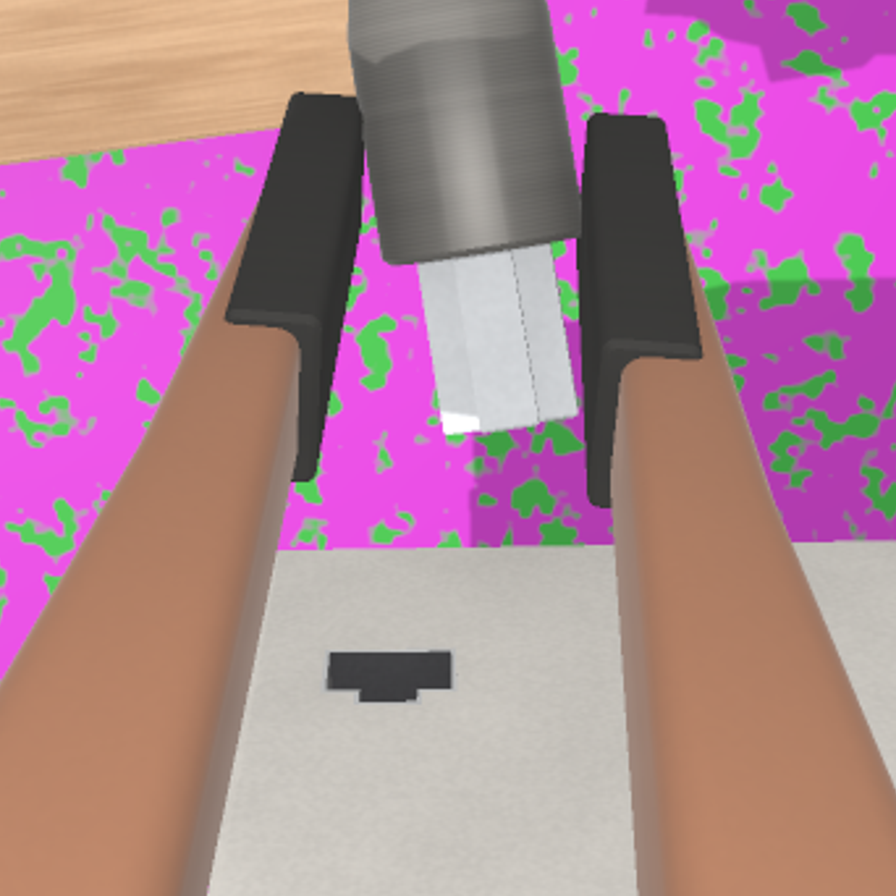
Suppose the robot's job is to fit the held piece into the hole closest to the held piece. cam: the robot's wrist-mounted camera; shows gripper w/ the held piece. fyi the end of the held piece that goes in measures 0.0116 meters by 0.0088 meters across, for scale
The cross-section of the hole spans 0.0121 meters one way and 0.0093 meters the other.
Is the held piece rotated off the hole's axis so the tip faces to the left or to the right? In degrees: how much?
Right, 7.2°
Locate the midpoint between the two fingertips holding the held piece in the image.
[472, 173]
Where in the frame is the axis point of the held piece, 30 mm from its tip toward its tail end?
[457, 82]
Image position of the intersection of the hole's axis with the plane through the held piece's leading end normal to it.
[376, 369]
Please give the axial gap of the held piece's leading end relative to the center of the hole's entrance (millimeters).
31.3 mm
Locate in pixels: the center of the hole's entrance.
[389, 670]
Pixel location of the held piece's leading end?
[512, 421]
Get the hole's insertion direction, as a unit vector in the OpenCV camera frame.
[0.05, 0.98, 0.21]
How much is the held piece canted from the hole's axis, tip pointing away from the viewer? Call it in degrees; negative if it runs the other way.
-15.7
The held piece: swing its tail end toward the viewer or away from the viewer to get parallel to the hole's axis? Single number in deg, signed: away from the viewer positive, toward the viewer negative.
-15.7
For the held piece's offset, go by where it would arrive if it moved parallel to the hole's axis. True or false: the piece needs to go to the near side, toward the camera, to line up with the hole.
False
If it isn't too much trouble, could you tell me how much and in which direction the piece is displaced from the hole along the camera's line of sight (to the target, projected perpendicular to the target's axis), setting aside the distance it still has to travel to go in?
13.5 mm toward the camera
